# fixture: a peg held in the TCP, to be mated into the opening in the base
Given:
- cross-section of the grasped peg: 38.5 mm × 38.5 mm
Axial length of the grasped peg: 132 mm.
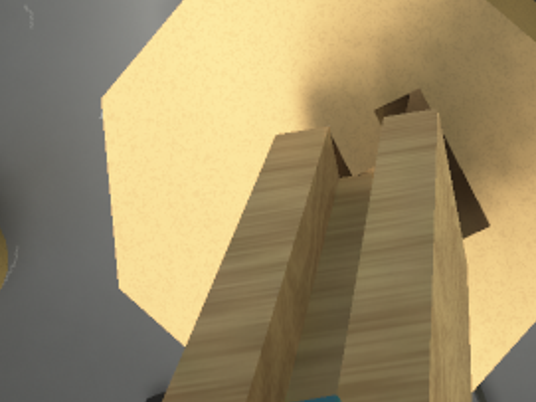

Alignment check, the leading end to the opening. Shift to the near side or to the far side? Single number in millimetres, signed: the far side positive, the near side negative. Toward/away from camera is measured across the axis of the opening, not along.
+4.8

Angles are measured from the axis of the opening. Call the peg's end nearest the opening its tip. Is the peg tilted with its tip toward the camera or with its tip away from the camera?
It's tilted 3° with its tip toward the camera.

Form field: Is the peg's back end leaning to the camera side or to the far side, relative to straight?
The back end leans 3° to the far side.

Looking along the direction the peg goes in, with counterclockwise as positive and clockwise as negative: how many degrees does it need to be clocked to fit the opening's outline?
17°

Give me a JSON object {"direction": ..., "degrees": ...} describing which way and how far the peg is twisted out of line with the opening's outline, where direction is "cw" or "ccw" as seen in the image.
{"direction": "cw", "degrees": 17}

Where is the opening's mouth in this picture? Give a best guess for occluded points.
(386, 189)

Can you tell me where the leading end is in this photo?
(372, 197)

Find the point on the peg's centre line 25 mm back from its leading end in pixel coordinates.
(362, 258)

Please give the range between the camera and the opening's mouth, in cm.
25.2 cm

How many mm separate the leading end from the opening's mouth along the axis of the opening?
16.1 mm

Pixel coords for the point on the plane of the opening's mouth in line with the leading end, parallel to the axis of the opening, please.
(379, 168)

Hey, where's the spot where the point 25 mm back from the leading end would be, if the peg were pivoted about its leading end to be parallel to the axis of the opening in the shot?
(358, 251)
